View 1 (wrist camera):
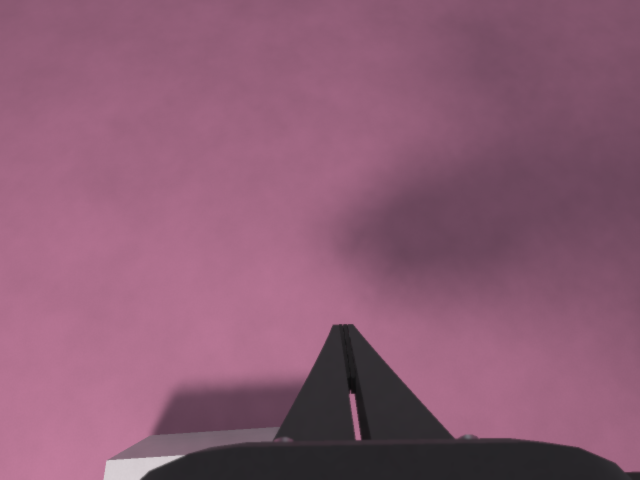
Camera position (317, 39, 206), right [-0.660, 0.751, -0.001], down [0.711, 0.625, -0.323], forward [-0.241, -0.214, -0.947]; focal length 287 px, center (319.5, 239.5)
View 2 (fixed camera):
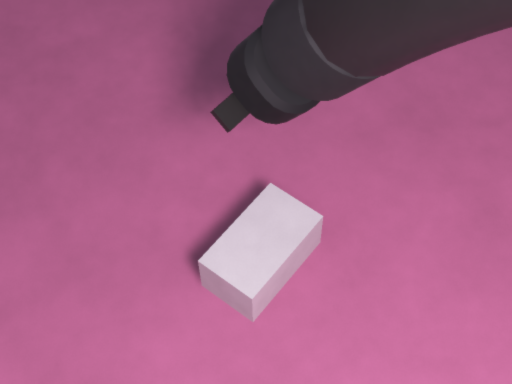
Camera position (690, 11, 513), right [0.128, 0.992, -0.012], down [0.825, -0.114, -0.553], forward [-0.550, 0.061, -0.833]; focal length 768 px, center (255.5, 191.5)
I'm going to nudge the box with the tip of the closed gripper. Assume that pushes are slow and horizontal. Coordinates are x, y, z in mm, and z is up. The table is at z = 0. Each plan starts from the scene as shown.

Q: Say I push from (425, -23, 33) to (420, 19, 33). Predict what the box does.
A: It slides, and turns counterclockwise by about 15° (seen from above).

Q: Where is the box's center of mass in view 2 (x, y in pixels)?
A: (261, 251)

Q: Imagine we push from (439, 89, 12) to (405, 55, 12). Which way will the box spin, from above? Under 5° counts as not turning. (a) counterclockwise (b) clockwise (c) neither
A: a

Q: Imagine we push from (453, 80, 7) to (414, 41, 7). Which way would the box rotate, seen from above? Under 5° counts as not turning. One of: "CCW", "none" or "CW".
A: none

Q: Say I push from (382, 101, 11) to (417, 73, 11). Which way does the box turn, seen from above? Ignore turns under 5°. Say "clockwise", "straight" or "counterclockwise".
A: clockwise

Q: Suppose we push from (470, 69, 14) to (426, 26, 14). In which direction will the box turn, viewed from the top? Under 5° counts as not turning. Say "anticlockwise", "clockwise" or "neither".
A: clockwise

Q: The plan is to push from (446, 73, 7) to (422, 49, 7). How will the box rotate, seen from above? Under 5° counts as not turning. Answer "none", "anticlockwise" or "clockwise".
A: none

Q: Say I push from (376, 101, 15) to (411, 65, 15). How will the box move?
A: It slides, and turns clockwise by about 20° (seen from above).

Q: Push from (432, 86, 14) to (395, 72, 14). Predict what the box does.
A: It slides, and turns counterclockwise by about 25° (seen from above).
